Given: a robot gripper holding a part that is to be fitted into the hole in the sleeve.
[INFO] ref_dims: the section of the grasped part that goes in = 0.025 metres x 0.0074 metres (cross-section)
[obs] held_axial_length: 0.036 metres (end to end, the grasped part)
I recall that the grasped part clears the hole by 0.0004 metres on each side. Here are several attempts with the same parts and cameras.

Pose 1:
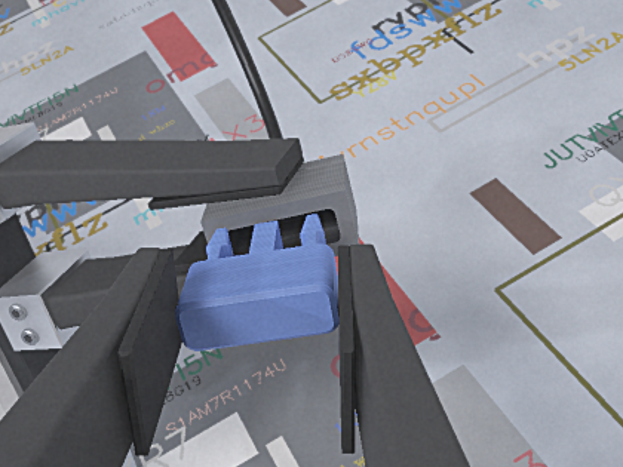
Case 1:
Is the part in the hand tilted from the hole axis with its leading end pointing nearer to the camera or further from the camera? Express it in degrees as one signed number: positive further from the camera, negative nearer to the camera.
0
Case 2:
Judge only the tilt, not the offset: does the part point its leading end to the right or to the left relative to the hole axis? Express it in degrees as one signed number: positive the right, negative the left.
0
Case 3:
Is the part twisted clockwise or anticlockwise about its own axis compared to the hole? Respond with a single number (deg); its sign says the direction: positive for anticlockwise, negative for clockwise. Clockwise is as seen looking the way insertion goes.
-4
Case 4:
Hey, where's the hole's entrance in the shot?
(280, 236)
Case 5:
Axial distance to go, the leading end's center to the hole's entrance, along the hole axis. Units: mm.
2 mm

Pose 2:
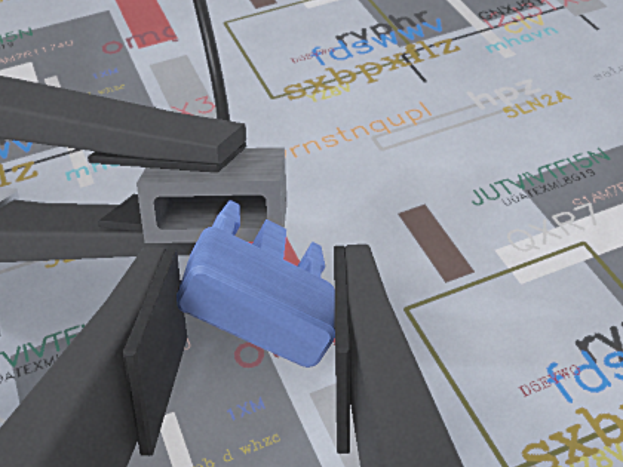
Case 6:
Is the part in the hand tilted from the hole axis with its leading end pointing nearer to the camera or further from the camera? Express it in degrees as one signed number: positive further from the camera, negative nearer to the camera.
0
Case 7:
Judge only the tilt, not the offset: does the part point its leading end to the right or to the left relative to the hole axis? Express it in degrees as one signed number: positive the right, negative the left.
0
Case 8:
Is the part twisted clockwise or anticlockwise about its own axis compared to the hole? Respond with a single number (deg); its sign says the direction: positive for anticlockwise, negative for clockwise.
-30
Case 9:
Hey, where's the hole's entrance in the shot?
(210, 212)
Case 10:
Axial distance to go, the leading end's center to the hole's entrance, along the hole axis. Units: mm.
11 mm

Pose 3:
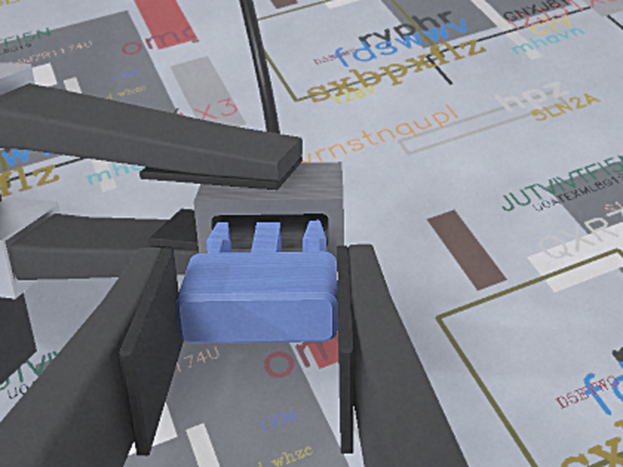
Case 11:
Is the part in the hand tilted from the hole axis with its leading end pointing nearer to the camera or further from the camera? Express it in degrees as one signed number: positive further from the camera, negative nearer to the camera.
0
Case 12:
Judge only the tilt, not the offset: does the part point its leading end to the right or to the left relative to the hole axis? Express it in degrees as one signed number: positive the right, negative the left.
0
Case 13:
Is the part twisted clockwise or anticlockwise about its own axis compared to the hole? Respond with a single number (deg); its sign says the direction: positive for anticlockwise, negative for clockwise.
0
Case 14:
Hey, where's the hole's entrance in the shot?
(270, 231)
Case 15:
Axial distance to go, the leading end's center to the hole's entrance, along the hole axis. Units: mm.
3 mm

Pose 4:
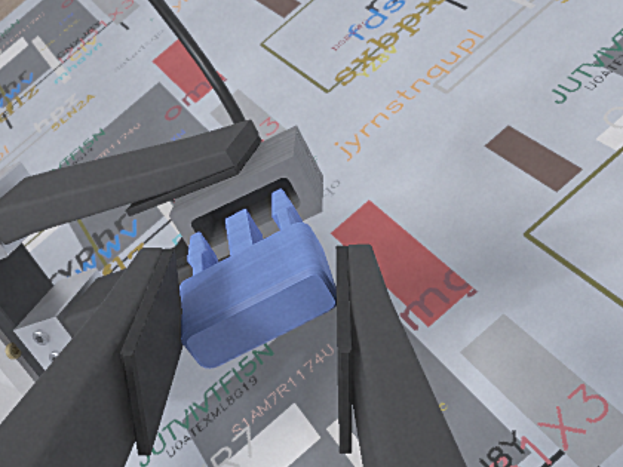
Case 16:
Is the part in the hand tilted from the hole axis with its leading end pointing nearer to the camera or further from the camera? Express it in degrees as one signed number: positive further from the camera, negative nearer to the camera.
-3
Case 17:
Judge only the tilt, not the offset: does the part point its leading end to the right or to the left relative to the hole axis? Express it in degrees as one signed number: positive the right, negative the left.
-11
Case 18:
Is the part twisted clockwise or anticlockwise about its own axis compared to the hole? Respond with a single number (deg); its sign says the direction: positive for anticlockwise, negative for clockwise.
0
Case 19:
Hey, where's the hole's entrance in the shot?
(245, 213)
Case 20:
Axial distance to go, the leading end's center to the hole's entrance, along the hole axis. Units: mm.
13 mm

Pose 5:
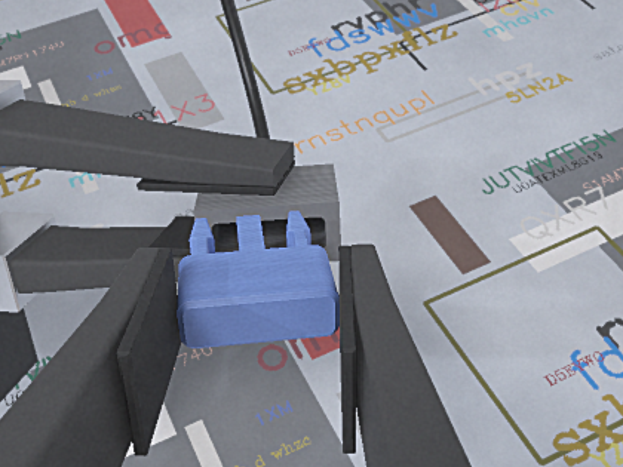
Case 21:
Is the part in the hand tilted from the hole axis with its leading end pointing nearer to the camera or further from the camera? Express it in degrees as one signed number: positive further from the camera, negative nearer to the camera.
-2
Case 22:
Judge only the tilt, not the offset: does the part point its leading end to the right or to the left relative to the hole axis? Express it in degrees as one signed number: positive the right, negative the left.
-6
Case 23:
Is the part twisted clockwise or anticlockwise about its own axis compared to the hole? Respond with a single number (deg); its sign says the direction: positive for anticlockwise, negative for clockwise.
-2
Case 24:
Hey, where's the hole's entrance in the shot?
(269, 236)
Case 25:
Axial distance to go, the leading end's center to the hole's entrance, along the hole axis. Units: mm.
7 mm

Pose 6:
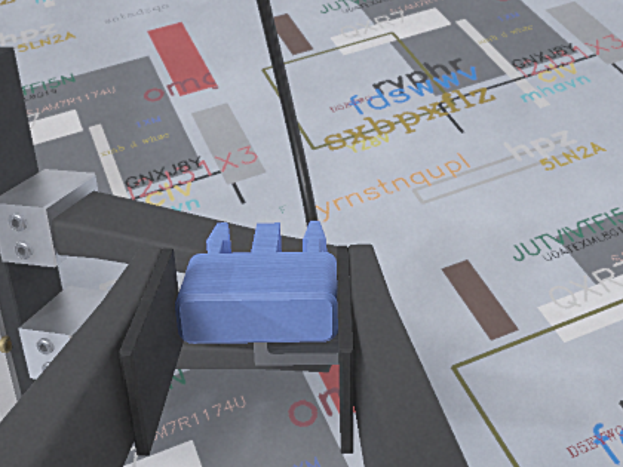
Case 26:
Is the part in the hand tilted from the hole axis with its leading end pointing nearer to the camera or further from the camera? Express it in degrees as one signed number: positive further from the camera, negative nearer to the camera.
0
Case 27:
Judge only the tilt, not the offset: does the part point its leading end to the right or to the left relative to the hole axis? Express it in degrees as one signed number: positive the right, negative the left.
0
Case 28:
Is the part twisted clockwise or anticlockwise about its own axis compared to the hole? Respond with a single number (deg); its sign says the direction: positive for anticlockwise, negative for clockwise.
0
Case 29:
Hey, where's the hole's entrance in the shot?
(319, 339)
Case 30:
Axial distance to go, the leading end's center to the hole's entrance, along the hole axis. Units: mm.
8 mm

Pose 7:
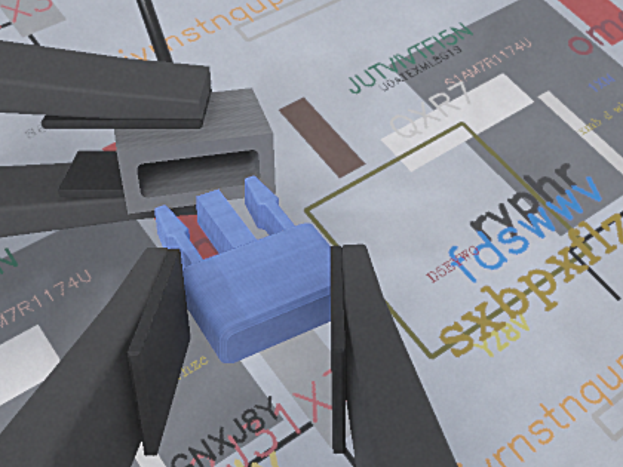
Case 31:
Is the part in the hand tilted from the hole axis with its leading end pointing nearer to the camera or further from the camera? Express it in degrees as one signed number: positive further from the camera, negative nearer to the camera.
-14
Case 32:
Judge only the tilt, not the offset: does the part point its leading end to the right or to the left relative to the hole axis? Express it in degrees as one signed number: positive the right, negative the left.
-15
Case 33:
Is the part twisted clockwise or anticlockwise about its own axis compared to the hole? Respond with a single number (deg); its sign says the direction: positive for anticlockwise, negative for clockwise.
0
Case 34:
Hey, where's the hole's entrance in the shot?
(200, 173)
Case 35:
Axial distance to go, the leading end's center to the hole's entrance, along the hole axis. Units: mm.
9 mm
